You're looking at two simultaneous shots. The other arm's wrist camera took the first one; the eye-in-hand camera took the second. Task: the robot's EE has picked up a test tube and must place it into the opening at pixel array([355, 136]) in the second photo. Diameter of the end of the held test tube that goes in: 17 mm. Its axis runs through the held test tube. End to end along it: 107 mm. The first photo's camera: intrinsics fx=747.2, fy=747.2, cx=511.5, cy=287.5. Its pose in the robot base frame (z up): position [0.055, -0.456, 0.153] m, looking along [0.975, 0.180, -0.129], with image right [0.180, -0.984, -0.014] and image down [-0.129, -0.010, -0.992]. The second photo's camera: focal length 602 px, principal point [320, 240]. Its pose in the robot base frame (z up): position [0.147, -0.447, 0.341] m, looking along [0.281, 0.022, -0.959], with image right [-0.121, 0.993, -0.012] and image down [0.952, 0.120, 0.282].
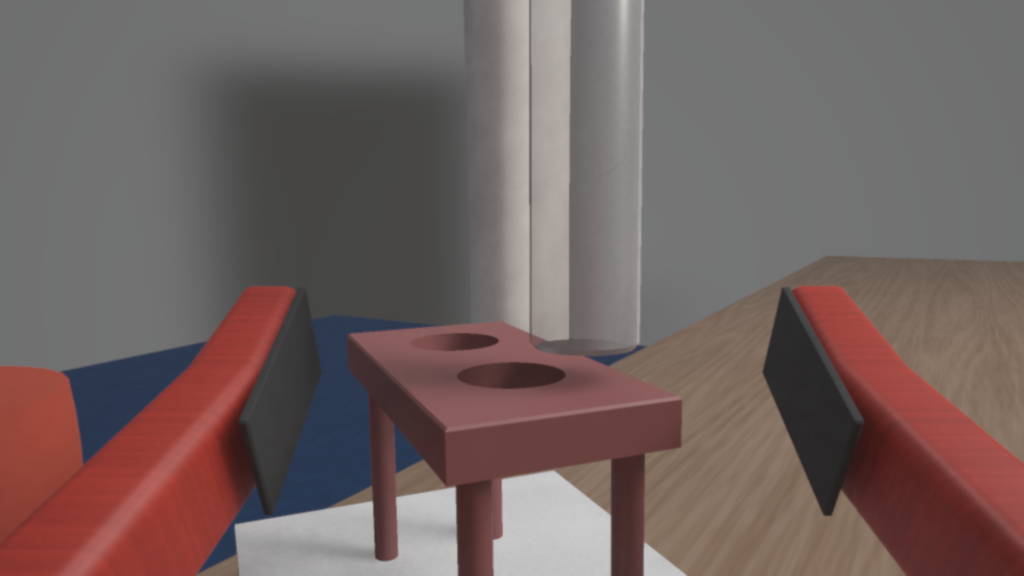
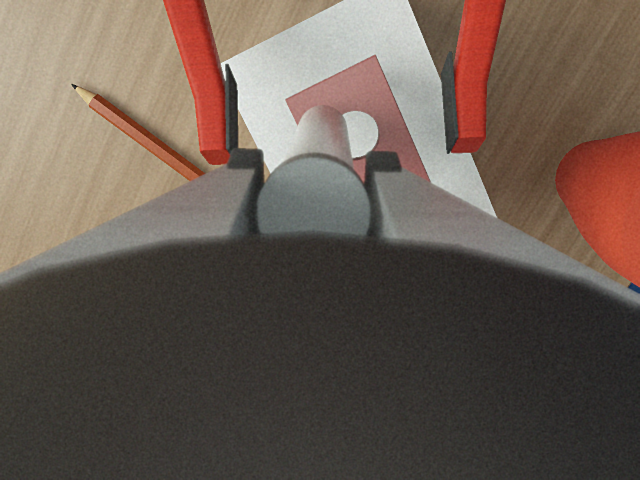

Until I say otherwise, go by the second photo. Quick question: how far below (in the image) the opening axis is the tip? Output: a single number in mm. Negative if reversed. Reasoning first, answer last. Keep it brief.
Tip at [322, 129], opening at [355, 136]
Gap along the axis ≈ 5.1 mm
Pushed straight in, it lands at [323, 128]
Its miss has a component of 7.9 px up in the image
Scale that way ≈ 2.83 px/mm
Offset = 7.9 / 2.83 = 2.8 mm
Answer: -2.8
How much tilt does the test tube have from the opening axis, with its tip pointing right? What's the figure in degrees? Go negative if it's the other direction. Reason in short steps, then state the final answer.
Tip at [322, 129]
50 mm back along its center line: [319, 155]
If it were straight, that would be at [321, 149]
The difference has a component of 1.5 px left
At about 3.73 px/mm, that's 1.5 / 3.73 = 0.4 mm
Its back end leans asin(0.4 / 50) = 0° that way
Answer: 0
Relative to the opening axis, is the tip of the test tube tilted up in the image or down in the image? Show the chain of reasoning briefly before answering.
Tip at [322, 129]
50 mm back along its center line: [319, 155]
If it were straight, that would be at [321, 149]
The difference has a component of 6.6 px down in the image
At about 3.73 px/mm, that's 6.6 / 3.73 = 1.8 mm
Its back end leans asin(1.8 / 50) = 2° that way, so its tip points up in the image
Answer: up
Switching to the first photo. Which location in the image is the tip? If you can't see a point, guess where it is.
[584, 346]
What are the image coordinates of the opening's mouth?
[511, 374]
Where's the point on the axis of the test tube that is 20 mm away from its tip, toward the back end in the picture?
[584, 217]
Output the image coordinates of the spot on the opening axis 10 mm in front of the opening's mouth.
[510, 313]
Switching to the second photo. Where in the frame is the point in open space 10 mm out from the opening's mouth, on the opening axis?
[356, 139]
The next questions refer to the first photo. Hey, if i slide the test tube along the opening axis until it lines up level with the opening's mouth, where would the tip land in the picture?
[584, 379]
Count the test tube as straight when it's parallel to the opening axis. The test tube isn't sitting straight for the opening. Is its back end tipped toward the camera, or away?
Away
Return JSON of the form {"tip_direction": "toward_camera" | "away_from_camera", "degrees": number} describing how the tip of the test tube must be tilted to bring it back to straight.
{"tip_direction": "away_from_camera", "degrees": 2}
